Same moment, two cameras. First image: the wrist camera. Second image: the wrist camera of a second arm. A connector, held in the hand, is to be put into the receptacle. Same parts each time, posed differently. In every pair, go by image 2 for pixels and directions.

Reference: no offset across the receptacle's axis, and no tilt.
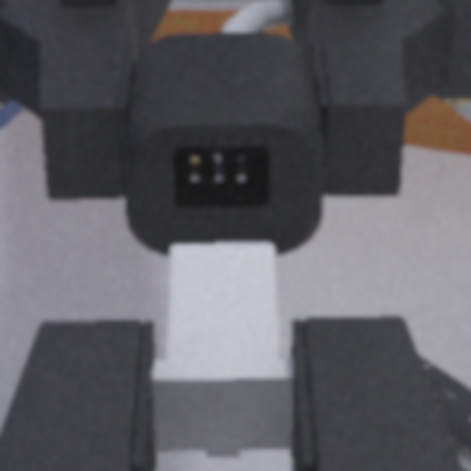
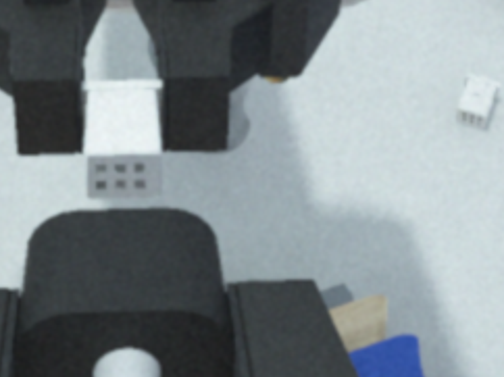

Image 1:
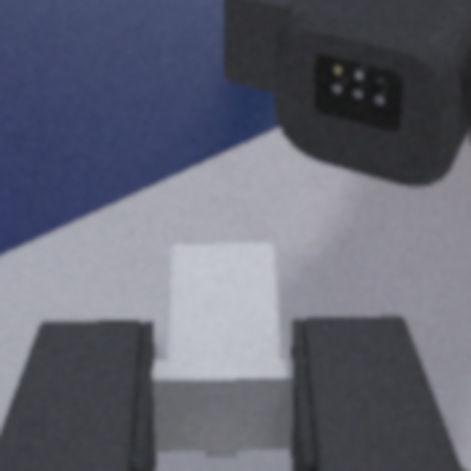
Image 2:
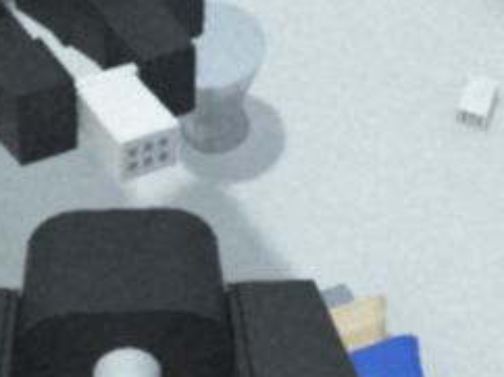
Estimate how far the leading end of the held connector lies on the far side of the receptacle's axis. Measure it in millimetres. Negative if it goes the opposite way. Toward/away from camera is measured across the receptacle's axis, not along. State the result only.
+5
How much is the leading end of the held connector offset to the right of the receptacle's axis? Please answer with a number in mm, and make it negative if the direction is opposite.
+4
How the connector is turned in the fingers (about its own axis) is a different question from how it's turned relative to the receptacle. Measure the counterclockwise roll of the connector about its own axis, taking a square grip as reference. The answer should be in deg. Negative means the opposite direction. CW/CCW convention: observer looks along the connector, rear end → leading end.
0.0
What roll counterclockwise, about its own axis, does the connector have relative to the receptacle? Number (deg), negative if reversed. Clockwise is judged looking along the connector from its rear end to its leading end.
0.0
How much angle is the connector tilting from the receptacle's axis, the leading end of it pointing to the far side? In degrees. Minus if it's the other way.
+2.5
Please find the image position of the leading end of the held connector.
[150, 153]
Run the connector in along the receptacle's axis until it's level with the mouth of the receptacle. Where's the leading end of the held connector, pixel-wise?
[159, 290]
